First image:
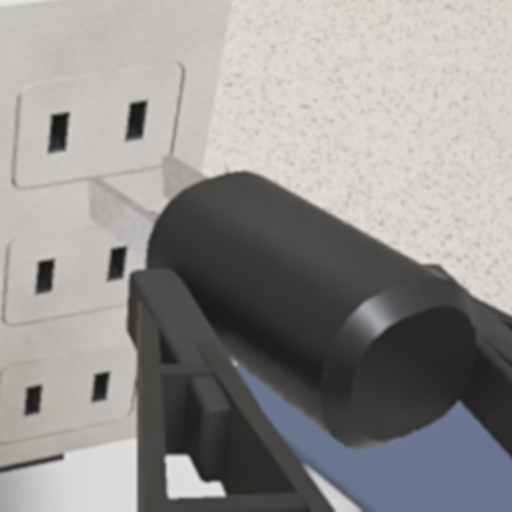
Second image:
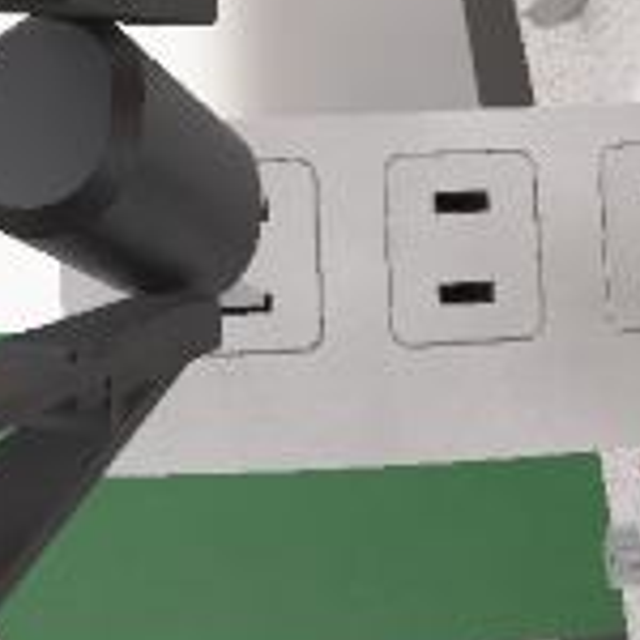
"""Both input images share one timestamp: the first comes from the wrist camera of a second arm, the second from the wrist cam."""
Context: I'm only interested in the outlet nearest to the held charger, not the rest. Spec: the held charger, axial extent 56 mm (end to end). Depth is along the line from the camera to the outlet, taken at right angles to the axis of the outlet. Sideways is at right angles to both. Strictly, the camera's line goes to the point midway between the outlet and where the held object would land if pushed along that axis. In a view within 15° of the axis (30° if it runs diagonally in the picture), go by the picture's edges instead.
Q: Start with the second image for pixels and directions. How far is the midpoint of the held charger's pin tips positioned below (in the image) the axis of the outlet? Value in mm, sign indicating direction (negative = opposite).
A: 0

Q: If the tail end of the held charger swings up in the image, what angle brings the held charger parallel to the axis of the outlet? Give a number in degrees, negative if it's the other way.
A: -10.2

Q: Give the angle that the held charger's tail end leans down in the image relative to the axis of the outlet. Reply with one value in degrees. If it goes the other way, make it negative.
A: -10.2

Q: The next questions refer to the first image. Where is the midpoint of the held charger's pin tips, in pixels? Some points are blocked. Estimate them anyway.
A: (129, 185)

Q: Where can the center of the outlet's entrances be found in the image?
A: (97, 126)

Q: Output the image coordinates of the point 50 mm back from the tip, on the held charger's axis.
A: (373, 346)

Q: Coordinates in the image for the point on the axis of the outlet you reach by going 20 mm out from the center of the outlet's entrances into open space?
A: (147, 216)

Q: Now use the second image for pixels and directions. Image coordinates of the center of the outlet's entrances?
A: (241, 257)

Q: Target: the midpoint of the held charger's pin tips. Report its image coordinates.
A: (242, 252)

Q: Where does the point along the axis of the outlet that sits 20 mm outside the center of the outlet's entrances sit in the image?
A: (239, 250)

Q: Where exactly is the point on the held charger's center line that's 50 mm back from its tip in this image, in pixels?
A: (67, 134)

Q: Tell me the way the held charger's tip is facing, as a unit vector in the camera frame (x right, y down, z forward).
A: [0.30, 0.35, 0.89]

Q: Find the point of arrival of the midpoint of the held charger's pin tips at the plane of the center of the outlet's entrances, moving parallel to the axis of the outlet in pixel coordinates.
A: (243, 257)

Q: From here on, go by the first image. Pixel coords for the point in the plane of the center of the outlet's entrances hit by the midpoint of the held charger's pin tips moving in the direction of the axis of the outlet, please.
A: (97, 128)

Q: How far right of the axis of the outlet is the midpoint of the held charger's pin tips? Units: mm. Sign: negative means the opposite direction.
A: 0

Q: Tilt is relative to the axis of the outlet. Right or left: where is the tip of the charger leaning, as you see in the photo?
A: left

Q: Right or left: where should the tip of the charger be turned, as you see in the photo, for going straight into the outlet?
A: right
